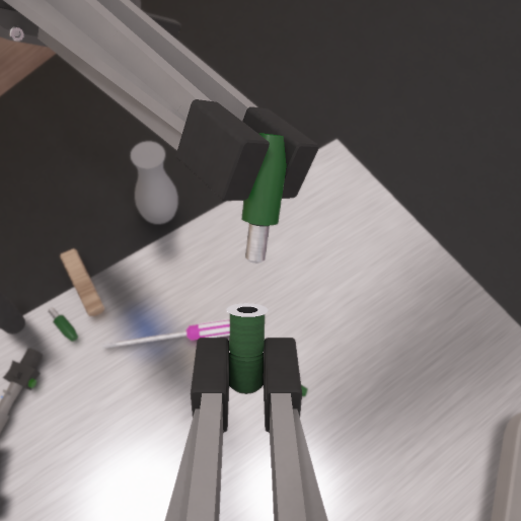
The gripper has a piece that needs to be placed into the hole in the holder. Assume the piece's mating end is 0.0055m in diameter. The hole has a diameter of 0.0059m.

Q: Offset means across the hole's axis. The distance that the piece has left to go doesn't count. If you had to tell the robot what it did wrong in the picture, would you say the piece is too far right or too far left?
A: I'd say it's too far right.

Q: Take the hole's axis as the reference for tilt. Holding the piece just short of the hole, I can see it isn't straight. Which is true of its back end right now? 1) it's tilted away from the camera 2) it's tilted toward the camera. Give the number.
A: 2

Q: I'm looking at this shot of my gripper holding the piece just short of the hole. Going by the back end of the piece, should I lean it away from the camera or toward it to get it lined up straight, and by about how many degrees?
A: Away from the camera, 3.0°

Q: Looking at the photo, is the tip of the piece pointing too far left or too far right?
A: It's pointing too far left.

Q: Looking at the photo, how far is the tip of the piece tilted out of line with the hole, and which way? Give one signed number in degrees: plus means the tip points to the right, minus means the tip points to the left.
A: -5.6°

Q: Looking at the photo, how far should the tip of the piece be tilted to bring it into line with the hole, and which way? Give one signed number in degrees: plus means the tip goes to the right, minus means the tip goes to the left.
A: 5.6°
